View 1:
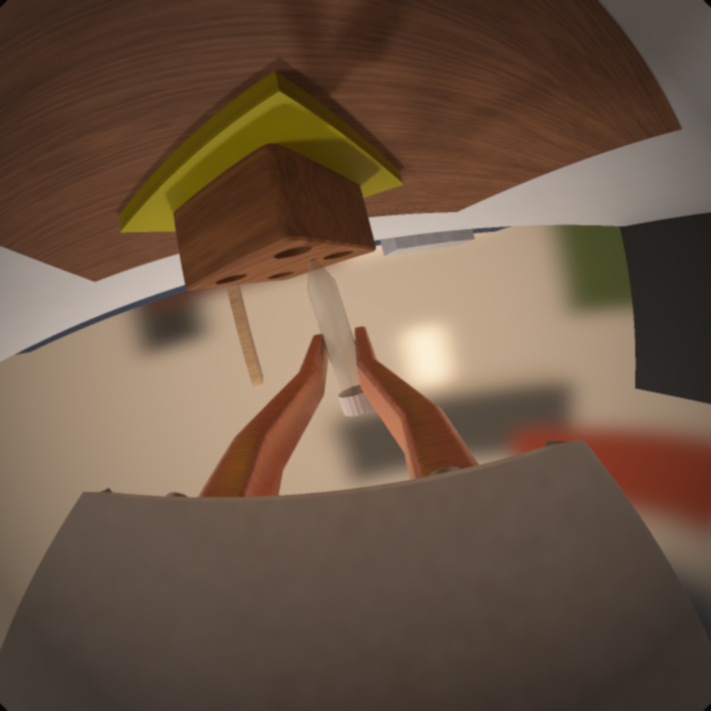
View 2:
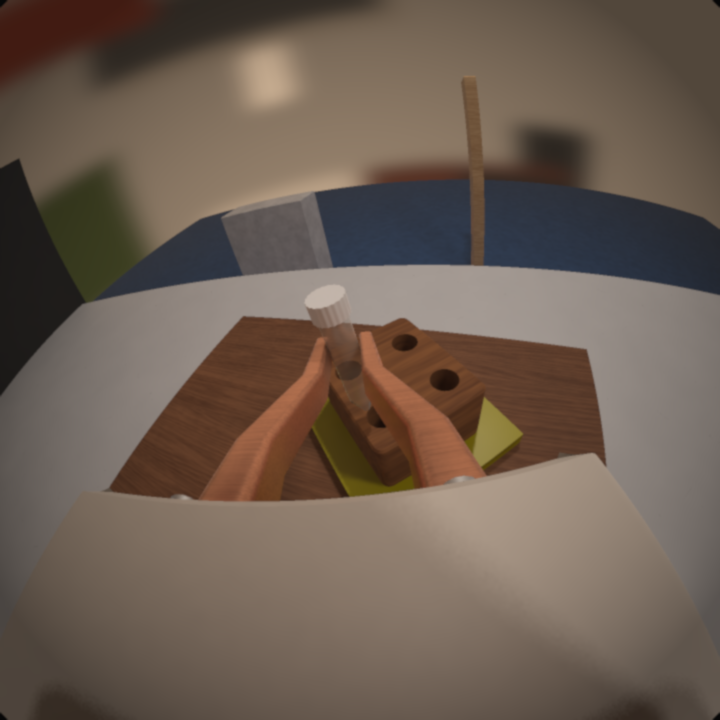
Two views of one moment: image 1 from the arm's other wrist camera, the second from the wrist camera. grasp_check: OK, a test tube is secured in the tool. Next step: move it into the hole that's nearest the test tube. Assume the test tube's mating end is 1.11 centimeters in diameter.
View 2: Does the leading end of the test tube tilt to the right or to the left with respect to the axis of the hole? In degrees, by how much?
4.1 degrees right

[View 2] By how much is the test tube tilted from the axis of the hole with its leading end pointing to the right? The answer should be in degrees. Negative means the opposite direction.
+4.1

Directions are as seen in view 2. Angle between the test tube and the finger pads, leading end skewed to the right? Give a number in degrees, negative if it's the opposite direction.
+7.3

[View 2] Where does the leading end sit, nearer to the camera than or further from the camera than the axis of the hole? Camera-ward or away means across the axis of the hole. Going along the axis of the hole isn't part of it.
further

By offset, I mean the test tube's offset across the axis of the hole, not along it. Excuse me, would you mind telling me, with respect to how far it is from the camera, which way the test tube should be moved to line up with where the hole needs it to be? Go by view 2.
Nearer the camera
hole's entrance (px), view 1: (293, 252)
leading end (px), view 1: (313, 259)
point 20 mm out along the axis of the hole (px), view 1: (305, 304)
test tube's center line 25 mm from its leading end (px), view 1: (333, 323)
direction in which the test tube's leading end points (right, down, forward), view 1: [-0.30, -0.94, -0.16]
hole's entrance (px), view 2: (382, 414)
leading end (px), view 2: (366, 408)
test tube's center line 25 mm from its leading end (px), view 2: (352, 370)
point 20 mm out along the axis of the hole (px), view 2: (376, 385)
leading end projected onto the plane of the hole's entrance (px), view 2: (368, 414)
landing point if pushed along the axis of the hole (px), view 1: (310, 248)

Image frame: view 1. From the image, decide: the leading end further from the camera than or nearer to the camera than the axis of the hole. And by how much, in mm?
0.5 mm further
